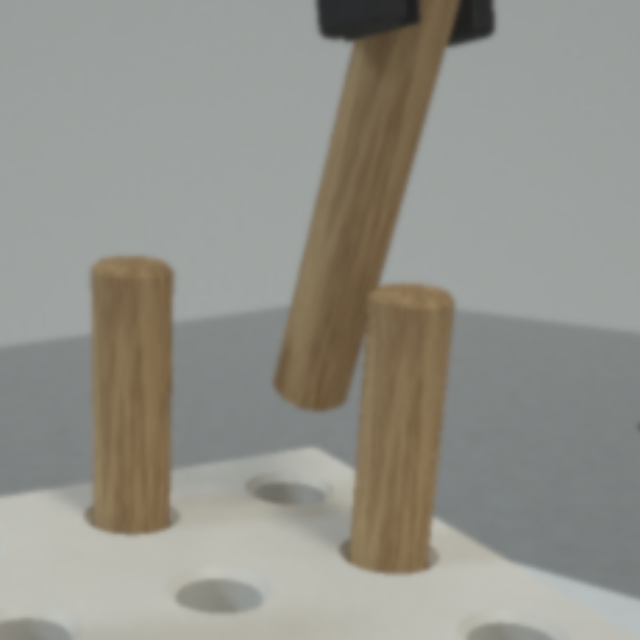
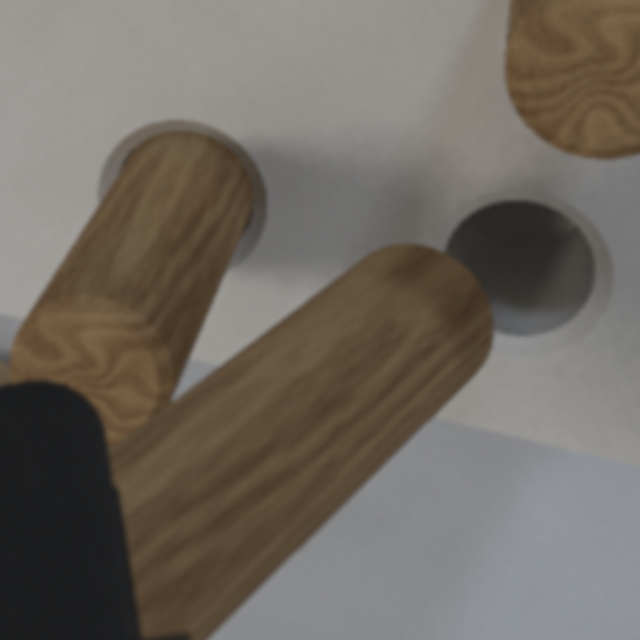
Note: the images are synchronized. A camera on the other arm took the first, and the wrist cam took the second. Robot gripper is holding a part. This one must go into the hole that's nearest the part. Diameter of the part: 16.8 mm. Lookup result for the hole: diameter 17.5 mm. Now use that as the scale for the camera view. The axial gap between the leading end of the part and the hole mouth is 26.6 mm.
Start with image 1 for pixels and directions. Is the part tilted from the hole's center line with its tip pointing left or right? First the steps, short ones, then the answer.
Tip at (308, 393)
50 mm back along its center line: (364, 180)
If it were straight, that would be at (322, 159)
The difference has a component of 41.8 px right
At about 4.98 px/mm, that's 41.8 / 4.98 = 8.4 mm
Its back end leans asin(8.4 / 50) = 10° that way, so its tip points left
Final answer: left
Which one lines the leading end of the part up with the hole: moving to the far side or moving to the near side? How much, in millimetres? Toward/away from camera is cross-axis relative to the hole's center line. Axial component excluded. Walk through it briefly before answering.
Image 1: tip at (308, 393), hole at (289, 487)
Image 2: tip at (420, 314), hole at (518, 274)
Let g be the gap along the axis, d the offset away from image 1's camera, and s the offset to the right in image 1
s ≈ 3.2 mm
In image 1 it looks 21.0 mm out along the axis: 0.93 g + 0.37 d = 21.0
In image 2 it looks -9.8 mm across the axis (right is positive): 0.75 d - 0.67 s = -9.8
Solving: g = 26.6 mm, d = -10.2 mm
Final answer: far side, 10.2 mm
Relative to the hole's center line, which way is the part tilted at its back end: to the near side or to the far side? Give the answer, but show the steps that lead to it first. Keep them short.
If it were straight, the part would be seen about 73° from end-on
It's seen about 60° from end-on
Its back end leans 73 - 60 = 13° to the near side, so its tip points to the far side
Final answer: near side
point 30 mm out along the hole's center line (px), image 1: (296, 364)
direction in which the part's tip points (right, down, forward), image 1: [-0.20, 0.77, 0.61]
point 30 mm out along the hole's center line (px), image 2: (513, 373)
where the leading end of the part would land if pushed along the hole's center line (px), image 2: (433, 233)
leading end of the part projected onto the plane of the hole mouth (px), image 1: (302, 505)
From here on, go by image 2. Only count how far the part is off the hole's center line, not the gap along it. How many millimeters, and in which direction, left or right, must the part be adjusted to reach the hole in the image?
10.0 mm, right
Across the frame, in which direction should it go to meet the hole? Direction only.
right
